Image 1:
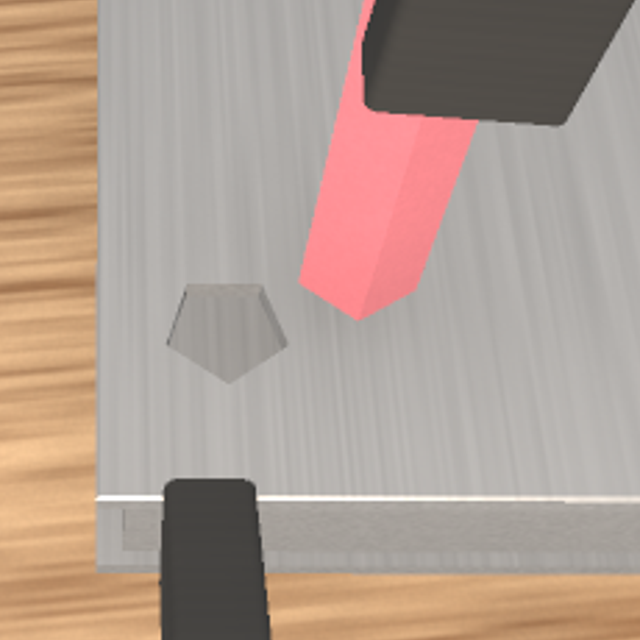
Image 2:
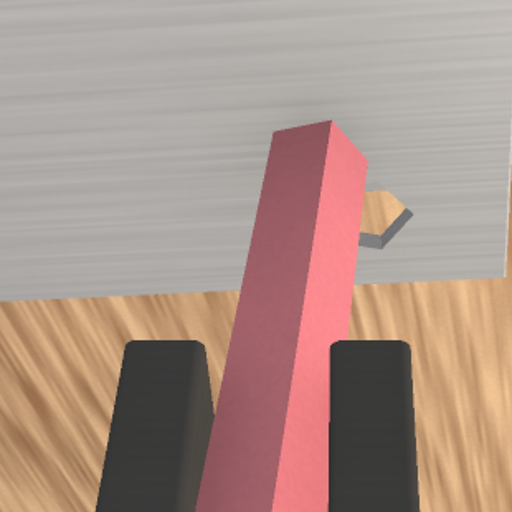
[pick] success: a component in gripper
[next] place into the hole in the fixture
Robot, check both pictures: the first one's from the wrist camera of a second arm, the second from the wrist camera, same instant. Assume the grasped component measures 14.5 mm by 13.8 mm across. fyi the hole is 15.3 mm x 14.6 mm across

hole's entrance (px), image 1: (226, 327)
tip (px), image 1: (356, 271)
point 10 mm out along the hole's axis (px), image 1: (234, 285)
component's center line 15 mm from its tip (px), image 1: (379, 191)
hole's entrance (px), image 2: (363, 217)
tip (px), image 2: (316, 157)
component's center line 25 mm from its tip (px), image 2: (296, 281)
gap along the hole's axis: 3.6 mm
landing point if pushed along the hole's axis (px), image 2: (316, 141)
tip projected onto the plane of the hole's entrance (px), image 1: (351, 286)

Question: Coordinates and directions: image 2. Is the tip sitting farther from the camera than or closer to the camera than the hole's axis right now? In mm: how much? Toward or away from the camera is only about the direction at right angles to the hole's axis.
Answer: 15.7 mm closer

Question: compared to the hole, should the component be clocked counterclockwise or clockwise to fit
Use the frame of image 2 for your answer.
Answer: counterclockwise

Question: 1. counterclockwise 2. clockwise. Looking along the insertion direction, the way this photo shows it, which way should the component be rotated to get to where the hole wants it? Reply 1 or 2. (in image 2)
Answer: 1

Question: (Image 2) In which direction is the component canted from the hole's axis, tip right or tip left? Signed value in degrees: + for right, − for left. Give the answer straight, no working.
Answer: 5

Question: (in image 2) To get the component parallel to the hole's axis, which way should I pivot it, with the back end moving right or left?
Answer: right
